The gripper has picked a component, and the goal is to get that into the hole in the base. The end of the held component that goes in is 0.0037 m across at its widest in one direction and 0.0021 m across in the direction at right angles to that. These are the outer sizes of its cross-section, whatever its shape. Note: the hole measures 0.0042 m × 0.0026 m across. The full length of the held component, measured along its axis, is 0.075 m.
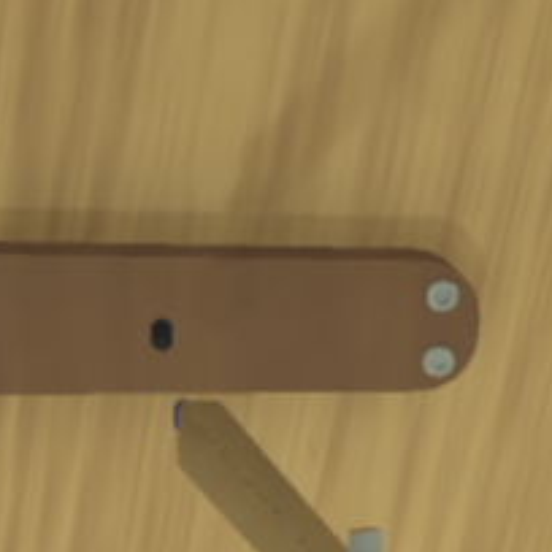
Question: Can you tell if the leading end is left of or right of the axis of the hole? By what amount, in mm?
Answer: 1.0 mm right
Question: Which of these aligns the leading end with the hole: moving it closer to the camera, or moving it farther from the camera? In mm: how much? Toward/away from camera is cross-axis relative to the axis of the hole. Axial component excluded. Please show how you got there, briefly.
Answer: Leading end at (181, 414), hole at (161, 334)
Gap along the axis ≈ 24.9 mm
Pushed straight in, it lands at (172, 353)
Its miss has a component of 19.4 px farther from the camera
Scale that way ≈ 7.62 px/mm
Offset = 19.4 / 7.62 = 2.5 mm
Answer: 2.5 mm closer
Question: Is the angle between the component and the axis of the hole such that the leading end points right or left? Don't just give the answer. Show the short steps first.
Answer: Leading end at (181, 414)
30 mm back along its center line: (272, 517)
If it were straight, that would be at (197, 519)
The difference has a component of 75.6 px right
At about 11.14 px/mm, that's 75.6 / 11.14 = 6.8 mm
Its rear end leans asin(6.8 / 30) = 13° that way, so its leading end points left
Answer: Left
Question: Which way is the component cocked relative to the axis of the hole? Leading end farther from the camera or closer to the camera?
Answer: Closer
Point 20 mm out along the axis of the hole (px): (167, 380)
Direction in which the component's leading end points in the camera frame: [-0.44, -0.33, 0.84]
